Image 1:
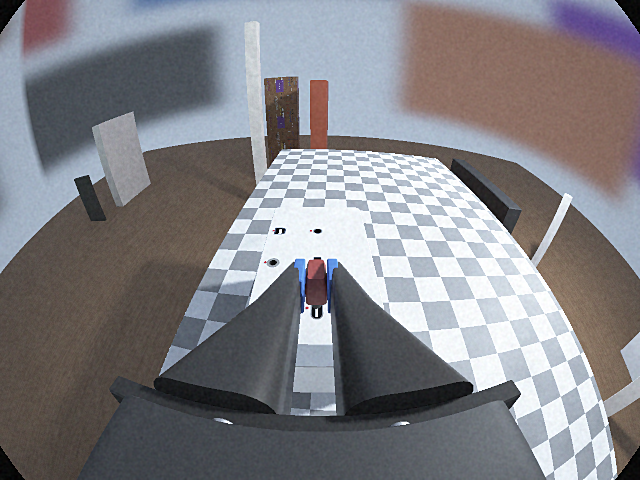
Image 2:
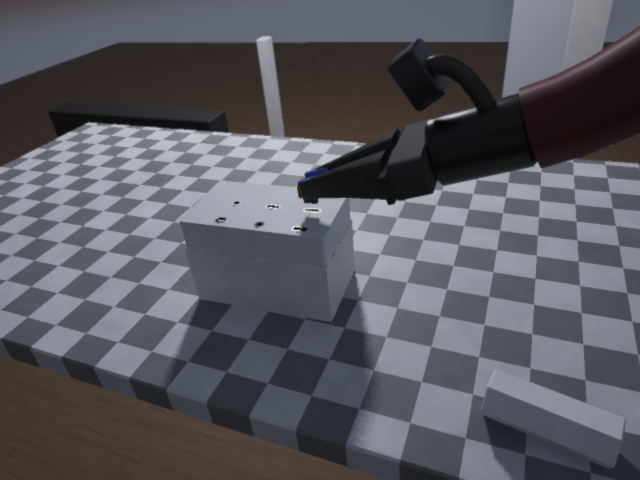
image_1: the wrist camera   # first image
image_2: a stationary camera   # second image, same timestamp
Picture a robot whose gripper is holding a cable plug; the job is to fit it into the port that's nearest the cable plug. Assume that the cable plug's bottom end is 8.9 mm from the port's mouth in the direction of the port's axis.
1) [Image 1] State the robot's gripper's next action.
Tilt the cable plug's tail end 2 deg closer to the camera, pivoting on its tip. Then slide it straight in.
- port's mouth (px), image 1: [316, 308]
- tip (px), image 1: [316, 299]
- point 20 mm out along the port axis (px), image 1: [316, 286]
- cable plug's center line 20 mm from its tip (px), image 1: [316, 274]
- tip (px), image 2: [311, 202]
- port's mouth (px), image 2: [312, 210]
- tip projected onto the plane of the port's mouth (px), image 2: [312, 210]
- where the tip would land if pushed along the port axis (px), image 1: [316, 308]

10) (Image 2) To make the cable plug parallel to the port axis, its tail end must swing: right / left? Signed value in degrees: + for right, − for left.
2
